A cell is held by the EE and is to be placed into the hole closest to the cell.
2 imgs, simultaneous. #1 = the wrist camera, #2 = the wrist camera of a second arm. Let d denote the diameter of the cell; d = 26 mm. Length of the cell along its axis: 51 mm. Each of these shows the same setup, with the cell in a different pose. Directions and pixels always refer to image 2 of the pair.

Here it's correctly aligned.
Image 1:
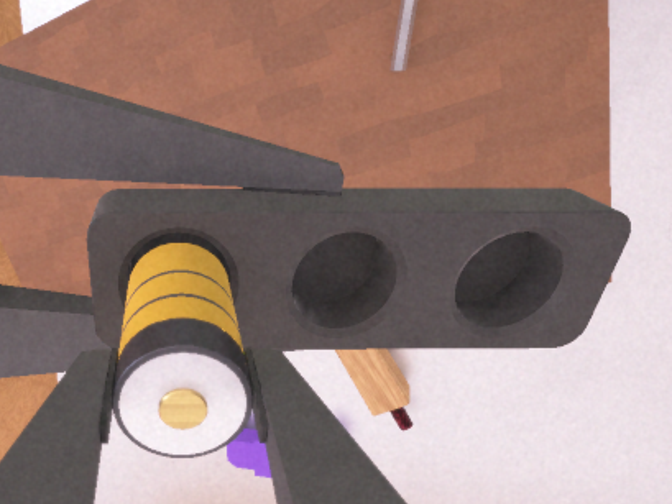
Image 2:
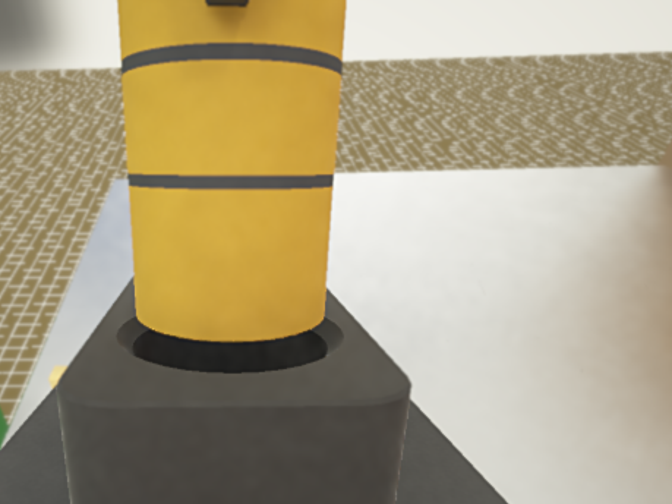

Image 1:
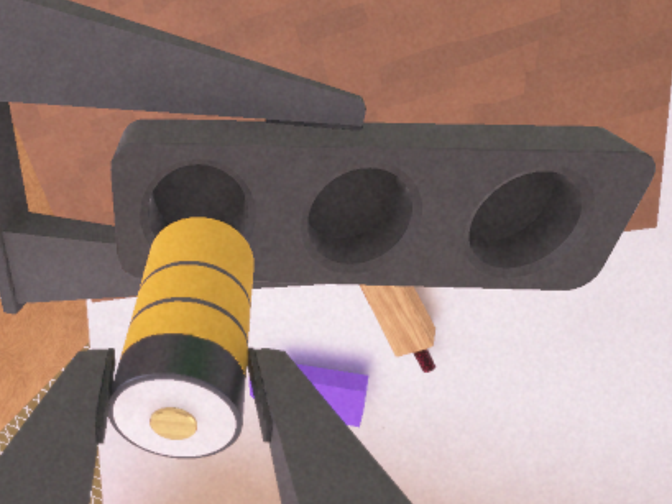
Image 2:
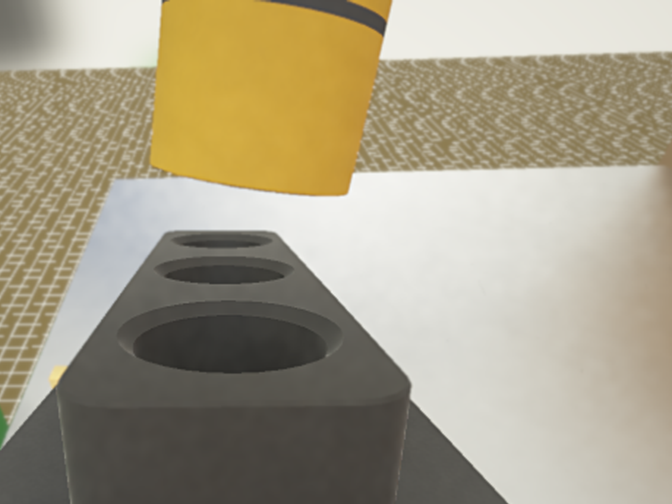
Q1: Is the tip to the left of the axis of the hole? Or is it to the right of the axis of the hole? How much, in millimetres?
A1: 2 mm right

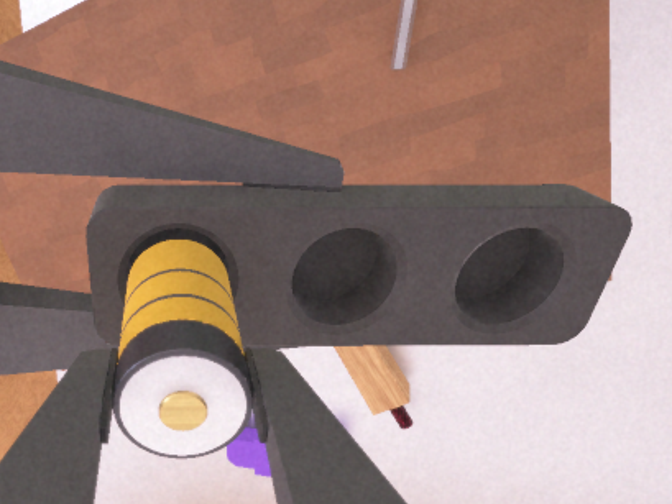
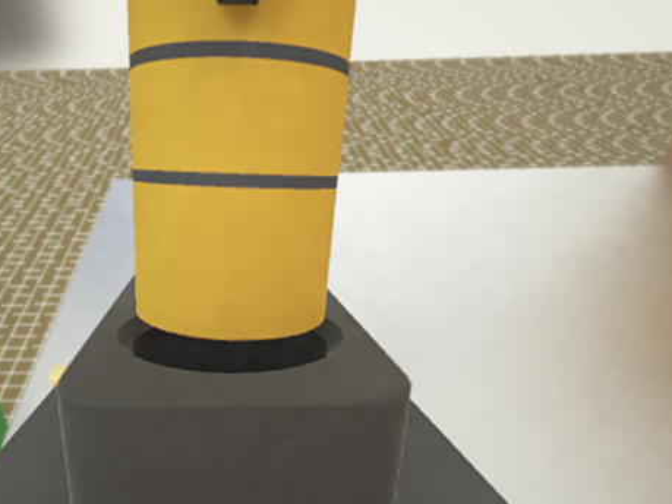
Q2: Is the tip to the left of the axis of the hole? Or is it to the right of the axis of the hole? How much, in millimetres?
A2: 0 mm

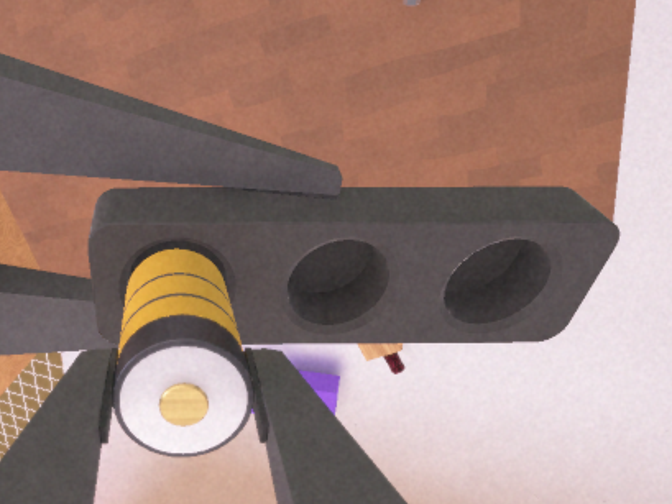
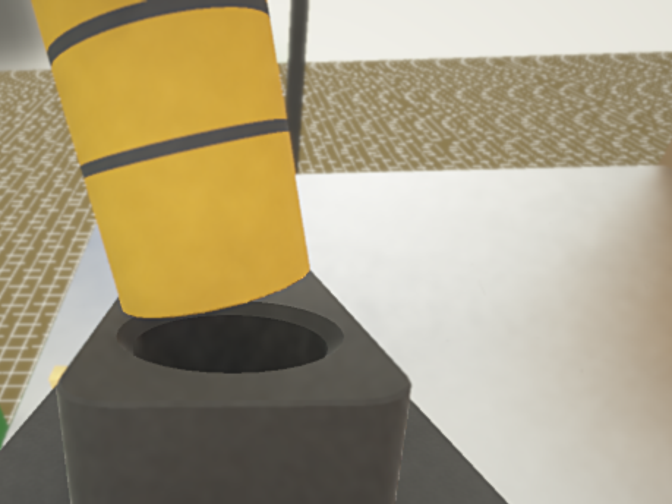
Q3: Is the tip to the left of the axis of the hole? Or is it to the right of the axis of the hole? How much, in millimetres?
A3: 2 mm left

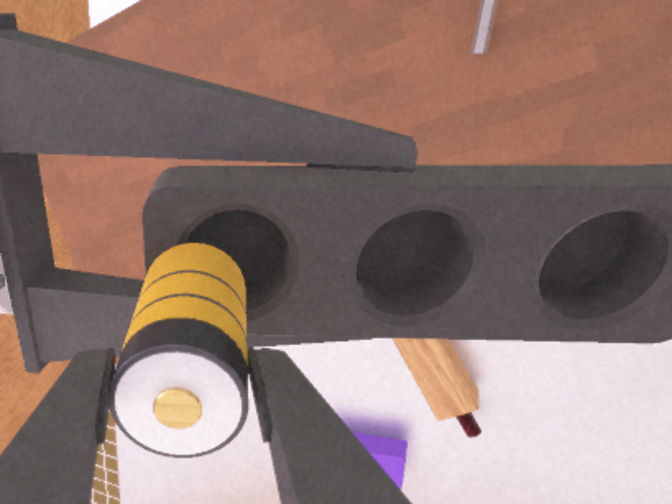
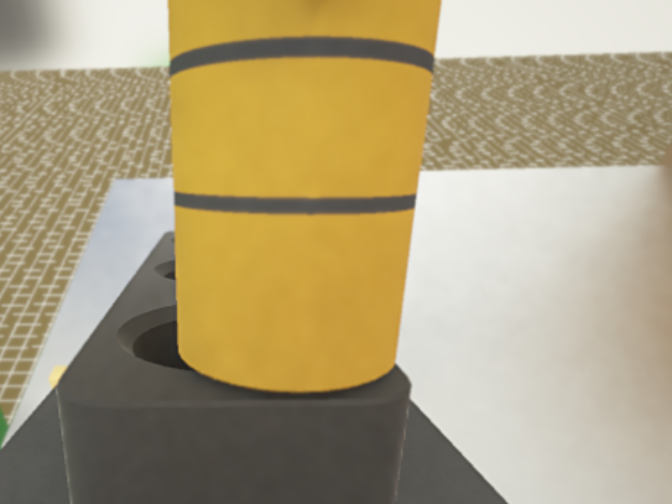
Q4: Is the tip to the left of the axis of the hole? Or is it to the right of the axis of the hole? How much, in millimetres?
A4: 7 mm right
